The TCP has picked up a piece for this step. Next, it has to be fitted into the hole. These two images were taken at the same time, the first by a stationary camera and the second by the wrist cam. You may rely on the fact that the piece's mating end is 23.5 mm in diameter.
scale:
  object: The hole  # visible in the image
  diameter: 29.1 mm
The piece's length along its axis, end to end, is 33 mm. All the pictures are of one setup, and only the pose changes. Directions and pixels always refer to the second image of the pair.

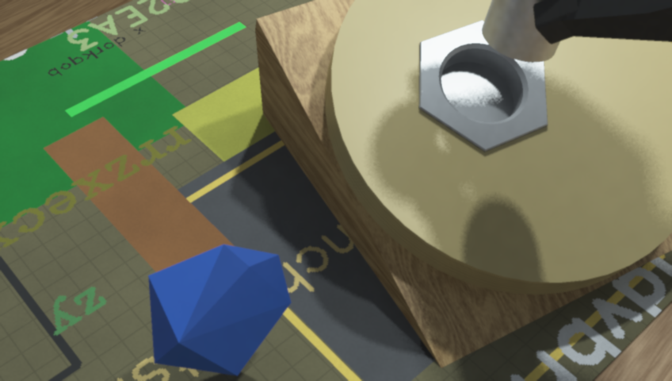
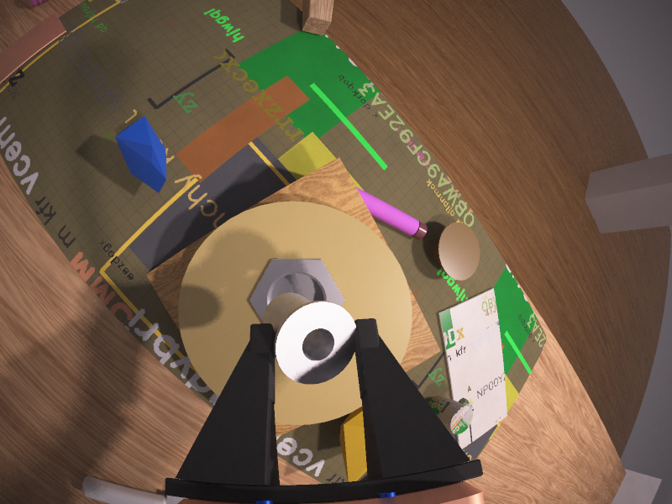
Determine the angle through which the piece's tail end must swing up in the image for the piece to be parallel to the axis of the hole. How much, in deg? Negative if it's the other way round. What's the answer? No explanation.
0.6
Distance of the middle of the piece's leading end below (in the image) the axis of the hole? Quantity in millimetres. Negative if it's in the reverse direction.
0.3
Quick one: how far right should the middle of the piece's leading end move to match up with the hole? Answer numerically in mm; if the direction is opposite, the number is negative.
2.6
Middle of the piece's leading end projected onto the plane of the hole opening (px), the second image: (291, 301)

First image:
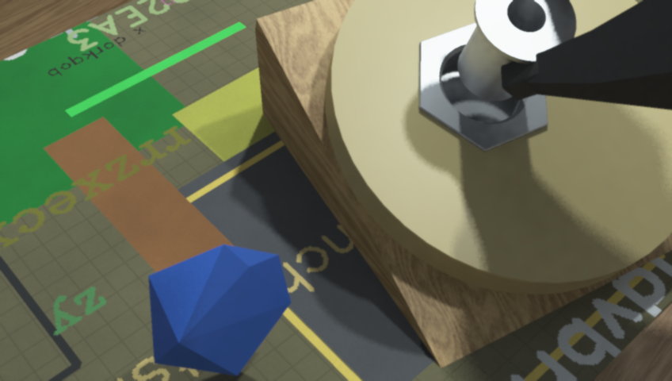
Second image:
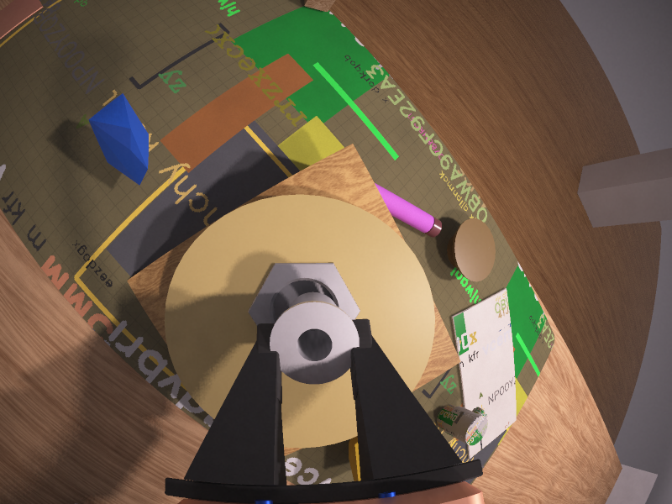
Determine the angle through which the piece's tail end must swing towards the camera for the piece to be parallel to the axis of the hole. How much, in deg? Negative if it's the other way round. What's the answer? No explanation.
-1.7
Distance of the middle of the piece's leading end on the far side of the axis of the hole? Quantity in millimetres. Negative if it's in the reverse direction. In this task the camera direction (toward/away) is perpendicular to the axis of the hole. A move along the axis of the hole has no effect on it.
2.2
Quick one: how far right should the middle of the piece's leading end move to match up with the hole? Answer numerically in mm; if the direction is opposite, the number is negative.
-3.7
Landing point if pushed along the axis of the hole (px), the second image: (312, 315)

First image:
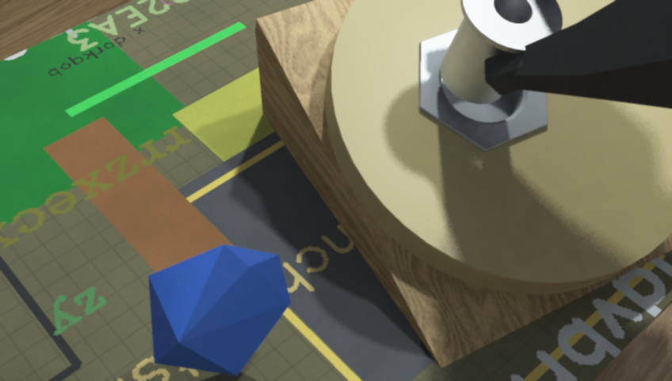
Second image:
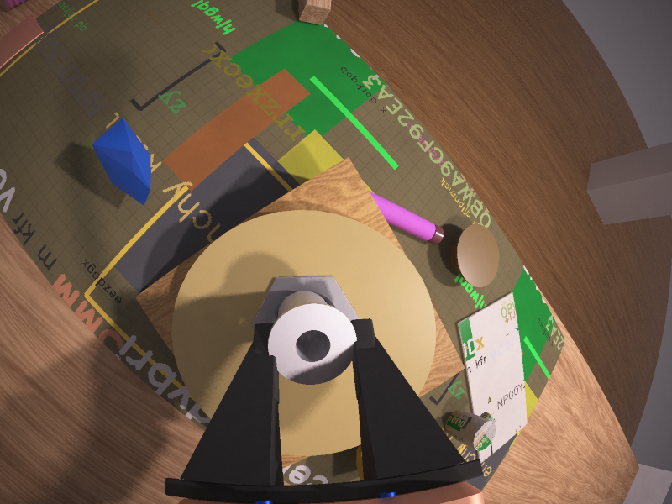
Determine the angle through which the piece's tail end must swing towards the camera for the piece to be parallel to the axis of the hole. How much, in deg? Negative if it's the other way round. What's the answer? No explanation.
1.6
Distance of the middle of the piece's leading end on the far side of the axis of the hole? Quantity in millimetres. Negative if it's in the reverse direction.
-5.3
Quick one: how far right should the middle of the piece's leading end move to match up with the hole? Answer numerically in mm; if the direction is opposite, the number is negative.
1.1
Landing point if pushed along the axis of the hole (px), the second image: (304, 313)

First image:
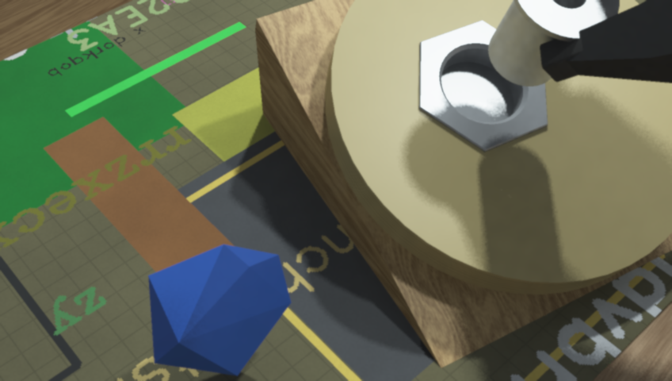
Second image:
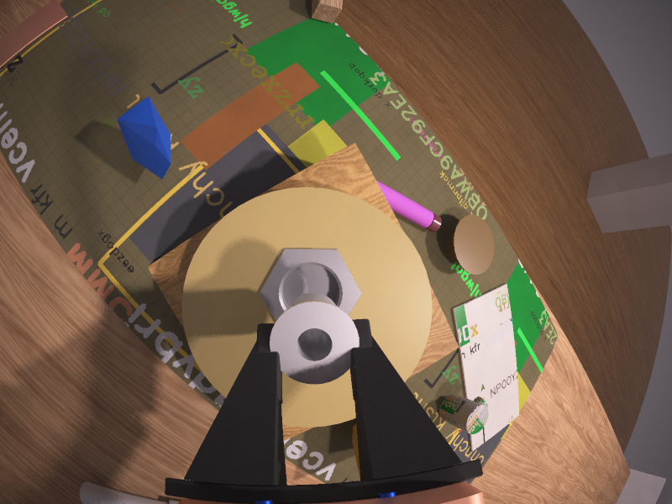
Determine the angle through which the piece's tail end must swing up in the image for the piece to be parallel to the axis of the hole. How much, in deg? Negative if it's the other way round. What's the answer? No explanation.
-0.7
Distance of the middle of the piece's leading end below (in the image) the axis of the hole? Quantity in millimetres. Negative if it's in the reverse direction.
7.0
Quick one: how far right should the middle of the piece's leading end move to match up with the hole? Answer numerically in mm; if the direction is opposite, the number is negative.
-0.8
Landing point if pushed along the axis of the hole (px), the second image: (312, 307)

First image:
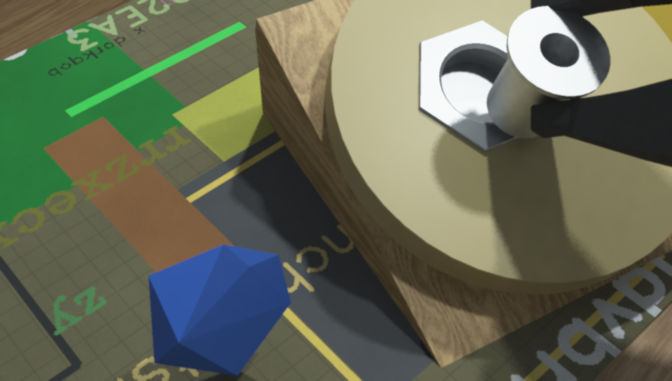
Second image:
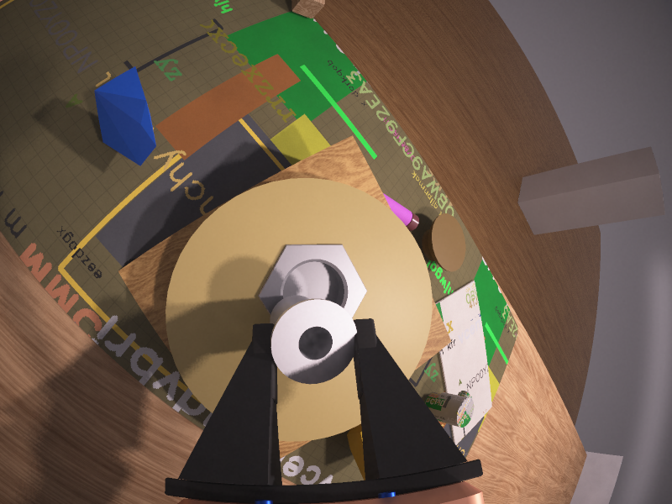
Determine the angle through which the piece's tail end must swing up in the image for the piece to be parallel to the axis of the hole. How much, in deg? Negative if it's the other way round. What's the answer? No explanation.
-1.5
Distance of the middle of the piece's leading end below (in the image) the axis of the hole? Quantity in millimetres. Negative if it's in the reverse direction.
11.3
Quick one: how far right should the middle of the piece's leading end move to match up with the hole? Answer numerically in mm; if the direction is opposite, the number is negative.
9.7
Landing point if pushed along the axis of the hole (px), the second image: (294, 319)

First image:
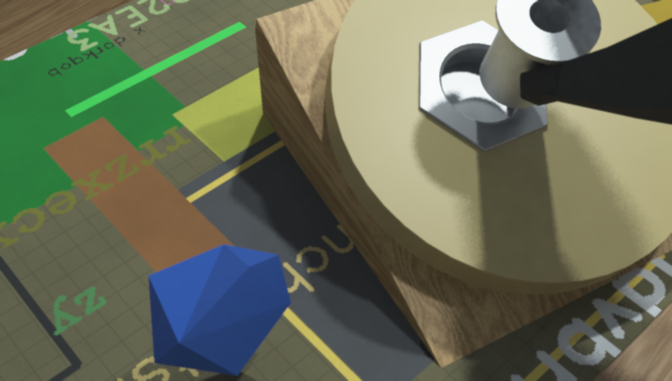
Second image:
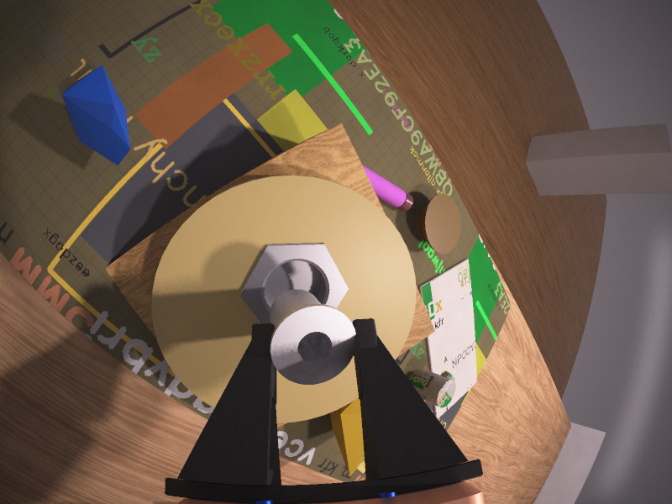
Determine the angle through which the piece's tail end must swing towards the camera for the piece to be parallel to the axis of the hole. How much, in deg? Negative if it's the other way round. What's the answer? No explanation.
-2.4
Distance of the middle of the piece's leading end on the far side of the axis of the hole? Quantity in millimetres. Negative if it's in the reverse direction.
6.6
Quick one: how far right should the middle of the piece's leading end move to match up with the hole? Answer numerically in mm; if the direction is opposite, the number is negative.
4.3
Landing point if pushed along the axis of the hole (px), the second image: (292, 307)
